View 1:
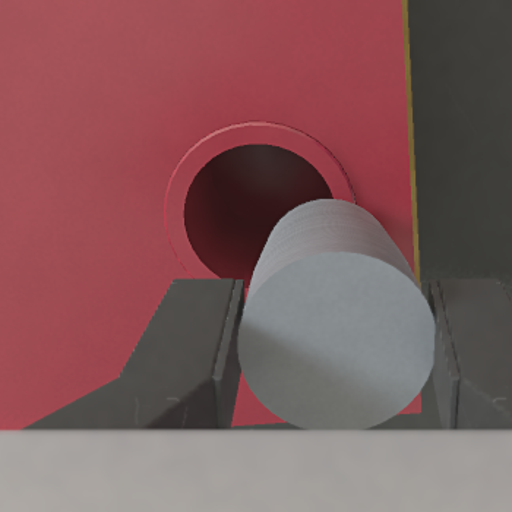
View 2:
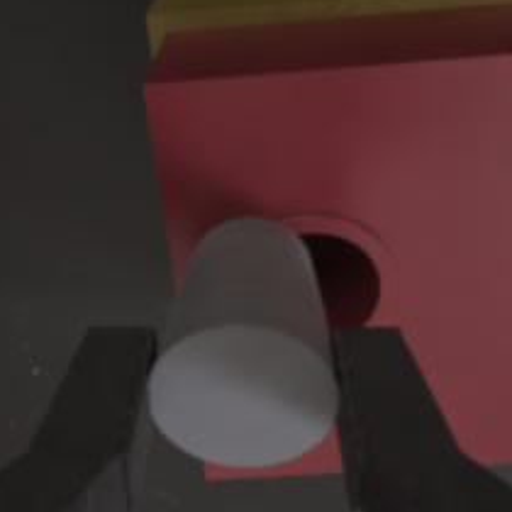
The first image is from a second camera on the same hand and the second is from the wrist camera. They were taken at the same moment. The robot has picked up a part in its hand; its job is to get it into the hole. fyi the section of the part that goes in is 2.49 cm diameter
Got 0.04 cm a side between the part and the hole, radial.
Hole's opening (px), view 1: [260, 219]
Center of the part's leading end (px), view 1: [328, 260]
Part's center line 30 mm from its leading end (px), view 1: [336, 333]
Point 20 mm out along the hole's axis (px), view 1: [249, 261]
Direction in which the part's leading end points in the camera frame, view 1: [-0.04, -0.38, 0.92]
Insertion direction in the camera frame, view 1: [0.00, -0.40, 0.92]
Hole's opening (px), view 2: [311, 293]
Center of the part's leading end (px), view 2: [251, 270]
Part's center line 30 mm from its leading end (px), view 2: [244, 382]
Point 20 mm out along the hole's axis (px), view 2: [321, 360]
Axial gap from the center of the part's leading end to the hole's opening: 0.24 cm
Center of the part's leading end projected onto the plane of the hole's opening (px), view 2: [251, 263]
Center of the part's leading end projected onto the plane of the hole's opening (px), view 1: [328, 255]
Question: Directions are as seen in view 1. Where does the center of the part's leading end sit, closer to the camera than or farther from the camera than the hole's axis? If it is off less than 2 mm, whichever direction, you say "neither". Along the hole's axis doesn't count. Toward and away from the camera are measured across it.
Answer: Farther
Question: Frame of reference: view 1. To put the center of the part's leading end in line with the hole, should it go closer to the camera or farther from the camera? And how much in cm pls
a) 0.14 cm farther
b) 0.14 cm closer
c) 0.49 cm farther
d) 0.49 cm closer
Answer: d
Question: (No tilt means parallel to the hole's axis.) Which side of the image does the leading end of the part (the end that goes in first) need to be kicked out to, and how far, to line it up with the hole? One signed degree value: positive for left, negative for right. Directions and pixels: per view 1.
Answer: -2.2°
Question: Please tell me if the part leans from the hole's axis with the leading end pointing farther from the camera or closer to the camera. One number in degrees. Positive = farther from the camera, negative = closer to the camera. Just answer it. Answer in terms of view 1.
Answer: 1.7
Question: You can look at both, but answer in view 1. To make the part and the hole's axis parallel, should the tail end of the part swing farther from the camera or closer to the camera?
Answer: Farther
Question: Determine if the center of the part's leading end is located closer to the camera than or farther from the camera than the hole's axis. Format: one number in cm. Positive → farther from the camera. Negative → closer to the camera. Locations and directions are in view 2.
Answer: -0.76
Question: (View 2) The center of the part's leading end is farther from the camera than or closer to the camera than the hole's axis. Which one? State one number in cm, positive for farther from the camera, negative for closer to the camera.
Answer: -0.76
